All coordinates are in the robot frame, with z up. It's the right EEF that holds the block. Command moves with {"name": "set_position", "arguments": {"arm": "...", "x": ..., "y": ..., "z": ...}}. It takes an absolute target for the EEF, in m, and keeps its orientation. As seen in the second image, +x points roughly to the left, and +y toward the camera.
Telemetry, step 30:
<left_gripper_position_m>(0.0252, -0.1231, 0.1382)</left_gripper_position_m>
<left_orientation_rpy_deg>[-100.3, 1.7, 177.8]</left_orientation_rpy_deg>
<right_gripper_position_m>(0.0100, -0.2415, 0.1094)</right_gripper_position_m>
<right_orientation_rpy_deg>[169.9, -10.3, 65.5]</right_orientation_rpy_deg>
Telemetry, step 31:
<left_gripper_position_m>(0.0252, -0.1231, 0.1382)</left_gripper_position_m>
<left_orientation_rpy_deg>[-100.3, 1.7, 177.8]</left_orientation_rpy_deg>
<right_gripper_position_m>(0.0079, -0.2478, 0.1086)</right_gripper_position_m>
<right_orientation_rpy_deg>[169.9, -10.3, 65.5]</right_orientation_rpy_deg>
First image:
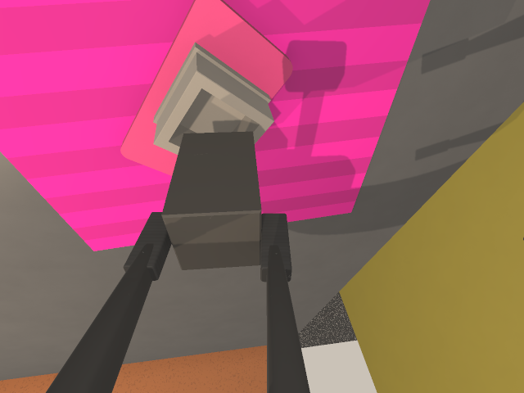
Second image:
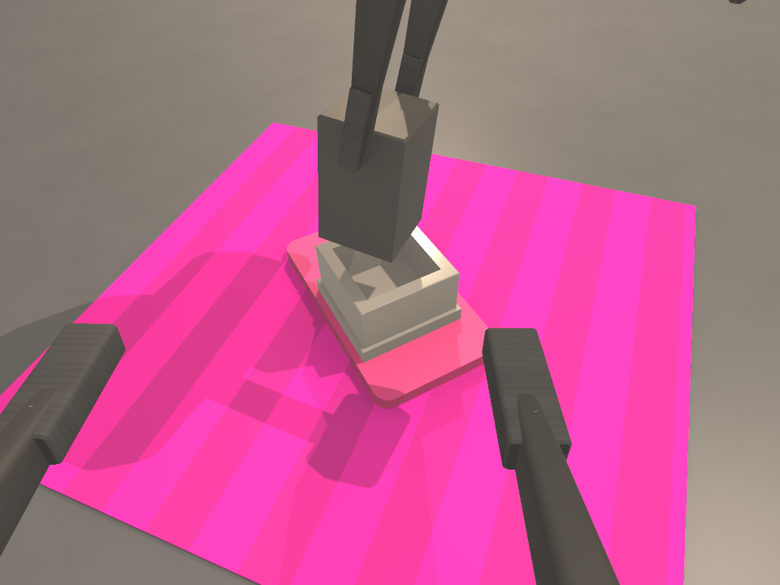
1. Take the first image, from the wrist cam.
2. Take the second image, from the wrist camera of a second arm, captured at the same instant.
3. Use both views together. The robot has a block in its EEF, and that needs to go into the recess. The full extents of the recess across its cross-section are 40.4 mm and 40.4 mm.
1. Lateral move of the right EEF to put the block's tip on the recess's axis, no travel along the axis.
{"name": "set_position", "arguments": {"arm": "right", "x": 0.0020, "y": -0.2480, "z": 0.1086}}
